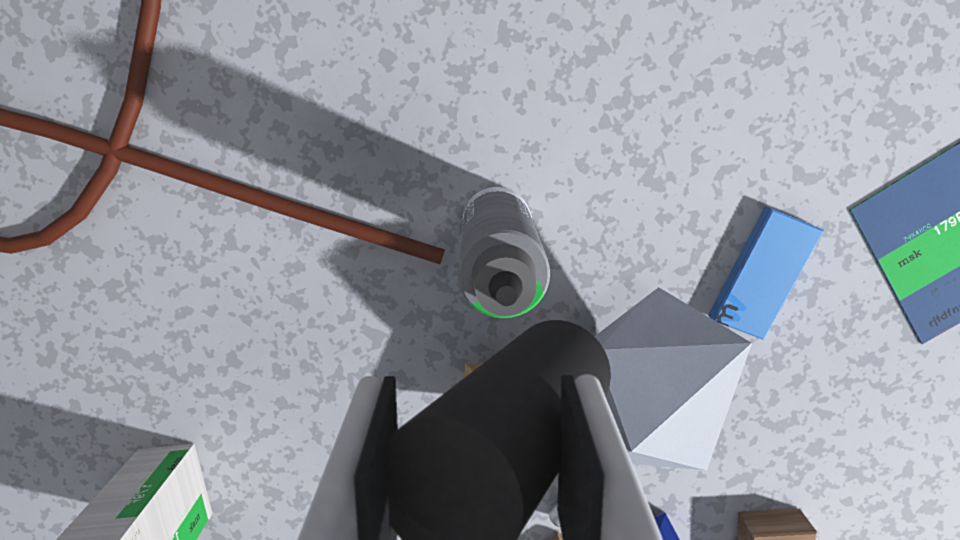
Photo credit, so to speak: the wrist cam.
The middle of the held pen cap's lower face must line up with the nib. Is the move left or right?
left
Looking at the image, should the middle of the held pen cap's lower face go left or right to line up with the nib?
left
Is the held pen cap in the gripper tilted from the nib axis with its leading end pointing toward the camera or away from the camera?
away
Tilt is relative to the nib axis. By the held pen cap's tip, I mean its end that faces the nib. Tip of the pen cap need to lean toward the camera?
Yes
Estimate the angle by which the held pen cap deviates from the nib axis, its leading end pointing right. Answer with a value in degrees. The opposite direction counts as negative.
21
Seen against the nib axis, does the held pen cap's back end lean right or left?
left
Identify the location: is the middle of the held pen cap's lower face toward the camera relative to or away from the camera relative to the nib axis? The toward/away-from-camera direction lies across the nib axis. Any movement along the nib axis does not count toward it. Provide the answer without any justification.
away
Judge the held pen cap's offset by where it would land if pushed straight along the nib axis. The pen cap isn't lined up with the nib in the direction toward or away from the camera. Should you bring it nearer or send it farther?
Nearer
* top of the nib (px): x=506, y=296
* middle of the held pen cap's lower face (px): x=559, y=369
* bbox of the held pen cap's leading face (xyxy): [511, 319, 610, 419]
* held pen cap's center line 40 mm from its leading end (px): x=467, y=470
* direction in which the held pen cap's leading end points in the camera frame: [0.38, -0.16, 0.91]
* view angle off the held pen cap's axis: 24°
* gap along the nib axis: 22.1 mm
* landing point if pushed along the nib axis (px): x=546, y=324
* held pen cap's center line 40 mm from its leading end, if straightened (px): x=601, y=516
